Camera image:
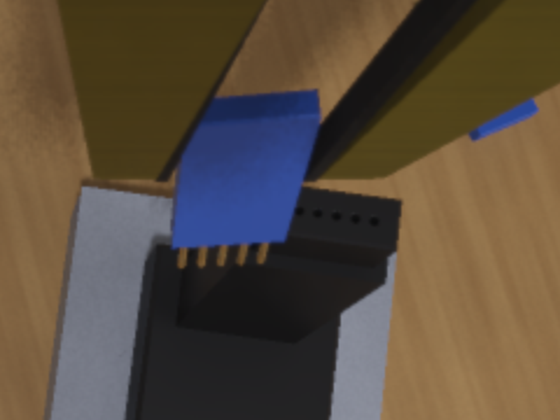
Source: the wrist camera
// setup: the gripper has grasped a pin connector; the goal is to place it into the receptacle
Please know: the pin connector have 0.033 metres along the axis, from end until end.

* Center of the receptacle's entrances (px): (336, 215)
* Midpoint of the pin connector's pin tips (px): (220, 262)
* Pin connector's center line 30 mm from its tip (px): (248, 123)
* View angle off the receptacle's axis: 28°
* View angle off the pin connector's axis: 29°
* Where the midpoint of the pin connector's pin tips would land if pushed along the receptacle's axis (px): (216, 266)

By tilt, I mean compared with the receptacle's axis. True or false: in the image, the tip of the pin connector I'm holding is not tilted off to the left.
True

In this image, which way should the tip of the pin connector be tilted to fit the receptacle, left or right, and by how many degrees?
Left, 9 degrees

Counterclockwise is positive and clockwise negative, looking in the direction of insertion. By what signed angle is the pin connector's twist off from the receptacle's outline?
+8°

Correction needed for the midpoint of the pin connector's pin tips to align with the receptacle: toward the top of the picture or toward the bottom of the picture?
Up

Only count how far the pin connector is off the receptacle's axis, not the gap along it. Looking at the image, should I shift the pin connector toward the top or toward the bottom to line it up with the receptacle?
Shift it toward the top of the image.

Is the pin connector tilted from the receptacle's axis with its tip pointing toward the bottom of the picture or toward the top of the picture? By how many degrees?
Down, 12°

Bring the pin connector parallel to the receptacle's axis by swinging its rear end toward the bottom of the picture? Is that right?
Yes
